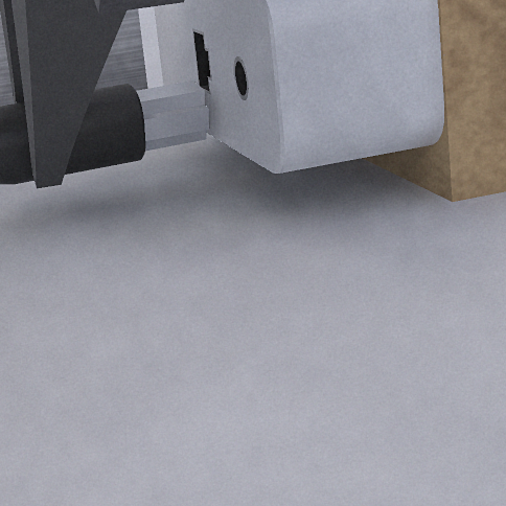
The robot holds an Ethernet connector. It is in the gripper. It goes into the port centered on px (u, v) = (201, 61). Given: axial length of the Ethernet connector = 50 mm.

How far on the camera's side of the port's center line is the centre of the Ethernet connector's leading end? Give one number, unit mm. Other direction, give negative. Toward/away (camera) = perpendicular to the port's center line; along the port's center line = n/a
-2
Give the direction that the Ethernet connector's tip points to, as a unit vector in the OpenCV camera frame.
[0.96, -0.19, 0.19]
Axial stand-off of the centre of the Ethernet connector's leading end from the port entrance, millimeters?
1 mm
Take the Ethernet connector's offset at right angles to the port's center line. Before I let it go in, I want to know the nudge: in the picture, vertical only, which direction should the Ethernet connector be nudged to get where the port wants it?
Up
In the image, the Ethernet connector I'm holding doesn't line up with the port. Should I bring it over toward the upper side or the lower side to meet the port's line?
upper
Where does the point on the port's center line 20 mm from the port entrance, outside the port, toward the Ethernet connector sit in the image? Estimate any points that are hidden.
[112, 76]
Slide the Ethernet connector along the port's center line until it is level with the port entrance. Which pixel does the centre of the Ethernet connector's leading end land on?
[207, 108]
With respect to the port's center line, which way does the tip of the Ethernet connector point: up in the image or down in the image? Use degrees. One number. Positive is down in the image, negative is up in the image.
0
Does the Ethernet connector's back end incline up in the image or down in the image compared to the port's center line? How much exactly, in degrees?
0 deg
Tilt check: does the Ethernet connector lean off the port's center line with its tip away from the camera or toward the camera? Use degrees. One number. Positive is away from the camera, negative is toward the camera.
+3
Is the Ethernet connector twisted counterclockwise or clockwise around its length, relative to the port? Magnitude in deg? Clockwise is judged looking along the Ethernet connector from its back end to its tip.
clockwise, 11 deg
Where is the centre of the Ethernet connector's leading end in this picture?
[200, 109]
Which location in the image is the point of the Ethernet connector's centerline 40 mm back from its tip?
[24, 142]
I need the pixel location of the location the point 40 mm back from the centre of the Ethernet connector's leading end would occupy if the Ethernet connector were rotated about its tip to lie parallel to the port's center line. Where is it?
[23, 141]
